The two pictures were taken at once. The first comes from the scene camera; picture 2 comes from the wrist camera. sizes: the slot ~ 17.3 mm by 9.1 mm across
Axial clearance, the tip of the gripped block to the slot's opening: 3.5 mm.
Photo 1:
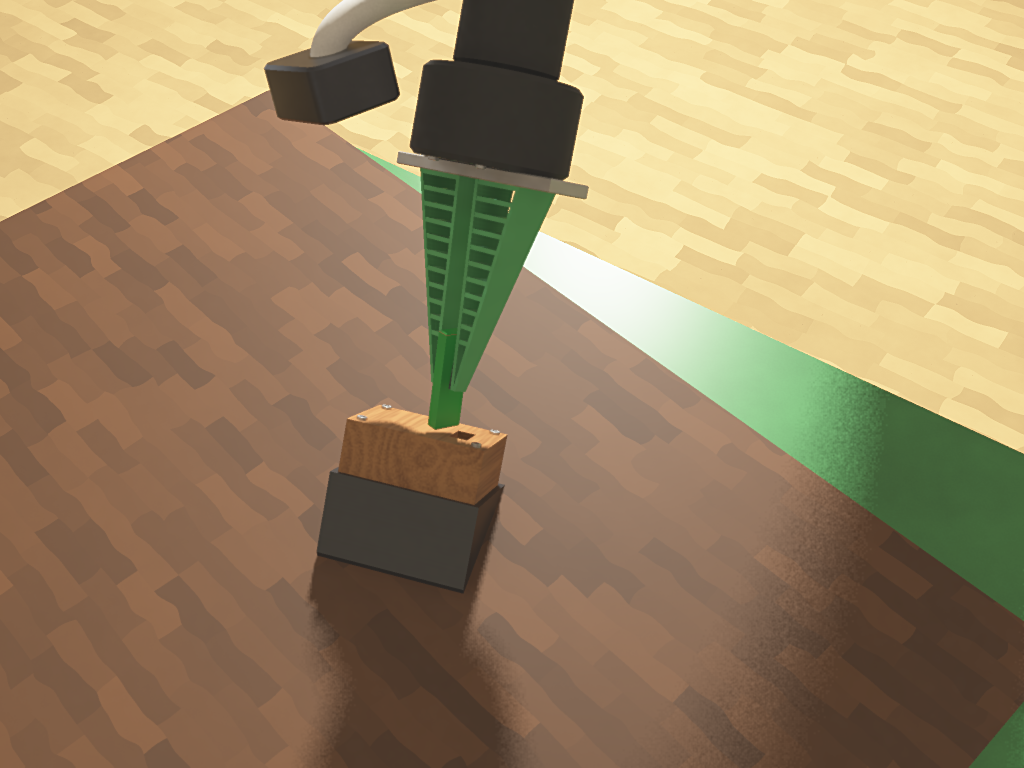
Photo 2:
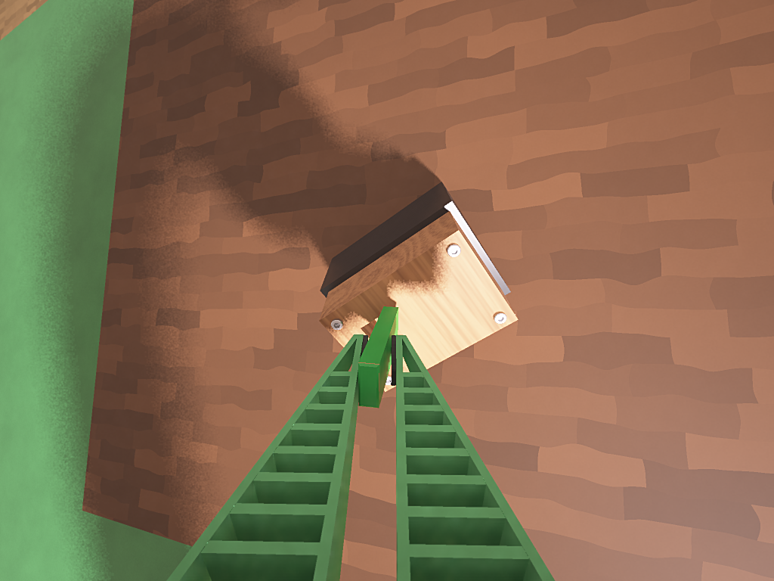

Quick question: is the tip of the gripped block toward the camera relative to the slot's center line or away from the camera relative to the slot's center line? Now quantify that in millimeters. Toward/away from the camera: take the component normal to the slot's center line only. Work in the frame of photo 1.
3 mm toward

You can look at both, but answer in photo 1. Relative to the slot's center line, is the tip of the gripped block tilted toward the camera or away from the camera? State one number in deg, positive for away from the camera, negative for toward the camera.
11.9

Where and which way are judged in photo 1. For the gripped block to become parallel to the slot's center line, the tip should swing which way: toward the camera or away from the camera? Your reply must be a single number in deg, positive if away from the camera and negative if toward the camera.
-11.9

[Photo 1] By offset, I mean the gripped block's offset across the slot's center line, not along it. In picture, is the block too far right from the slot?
No

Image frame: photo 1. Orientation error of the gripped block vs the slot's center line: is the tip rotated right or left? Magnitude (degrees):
2.7° right

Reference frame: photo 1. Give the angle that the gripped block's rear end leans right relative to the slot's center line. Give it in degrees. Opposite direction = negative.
-2.7

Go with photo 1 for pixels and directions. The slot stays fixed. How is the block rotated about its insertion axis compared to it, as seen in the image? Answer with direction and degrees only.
clockwise 35.9 degrees

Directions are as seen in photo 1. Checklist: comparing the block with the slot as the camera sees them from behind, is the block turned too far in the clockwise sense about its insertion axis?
Yes
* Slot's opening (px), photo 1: (462, 435)
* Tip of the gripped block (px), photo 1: (443, 425)
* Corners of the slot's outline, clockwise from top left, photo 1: (448, 436), (458, 430), (476, 434), (467, 440)
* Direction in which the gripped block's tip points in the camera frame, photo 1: [-0.14, 0.92, 0.36]
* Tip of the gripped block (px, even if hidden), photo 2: (391, 322)
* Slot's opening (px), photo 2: (381, 337)
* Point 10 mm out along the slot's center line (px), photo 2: (380, 351)
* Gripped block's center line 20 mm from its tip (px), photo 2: (383, 344)
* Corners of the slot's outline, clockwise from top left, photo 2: (360, 328), (377, 317), (401, 345), (384, 355)
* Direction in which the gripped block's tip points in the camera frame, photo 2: [0.14, -0.30, 0.94]
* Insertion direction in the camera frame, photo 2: [0.02, -0.46, 0.89]
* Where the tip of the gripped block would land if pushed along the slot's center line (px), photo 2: (391, 318)
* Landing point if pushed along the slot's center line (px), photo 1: (441, 433)

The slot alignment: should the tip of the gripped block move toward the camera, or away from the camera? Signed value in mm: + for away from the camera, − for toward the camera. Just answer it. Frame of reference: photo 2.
10

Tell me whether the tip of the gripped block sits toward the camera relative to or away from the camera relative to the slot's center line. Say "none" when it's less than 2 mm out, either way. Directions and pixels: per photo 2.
Toward
